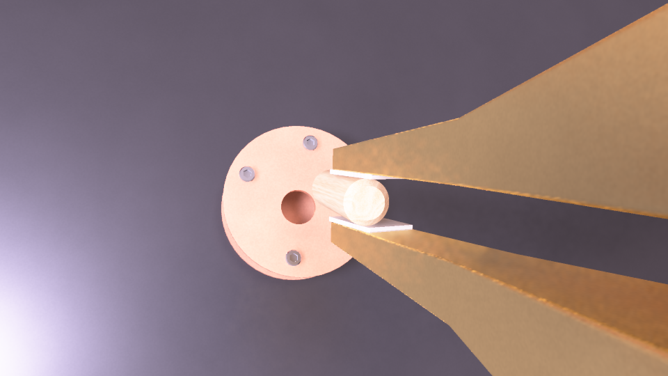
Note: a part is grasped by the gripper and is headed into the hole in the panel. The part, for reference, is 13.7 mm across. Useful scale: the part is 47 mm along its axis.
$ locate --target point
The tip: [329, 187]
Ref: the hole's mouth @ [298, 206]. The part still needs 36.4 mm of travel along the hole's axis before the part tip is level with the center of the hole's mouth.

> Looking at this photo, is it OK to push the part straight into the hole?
No. Swing the part's top 17.7 deg toward the top of the picture, pivoting on its tip. Move the part 5.1 mm to the left and 0.6 mm toward the bottom of the picture. Then push it straight in.
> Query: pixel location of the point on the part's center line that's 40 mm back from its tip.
[361, 200]
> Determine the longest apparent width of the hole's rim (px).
35 px
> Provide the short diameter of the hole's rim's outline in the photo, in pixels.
34 px
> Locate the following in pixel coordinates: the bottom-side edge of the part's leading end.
[328, 201]
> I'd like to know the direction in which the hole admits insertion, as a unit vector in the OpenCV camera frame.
[-0.24, 0.22, 0.95]
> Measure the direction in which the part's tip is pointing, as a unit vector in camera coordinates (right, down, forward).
[-0.25, -0.09, 0.96]
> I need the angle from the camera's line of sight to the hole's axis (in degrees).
14.5 deg
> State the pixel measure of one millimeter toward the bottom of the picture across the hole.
2.3
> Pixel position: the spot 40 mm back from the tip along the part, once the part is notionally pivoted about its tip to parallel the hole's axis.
[360, 158]
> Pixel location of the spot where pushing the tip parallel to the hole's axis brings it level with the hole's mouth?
[310, 206]
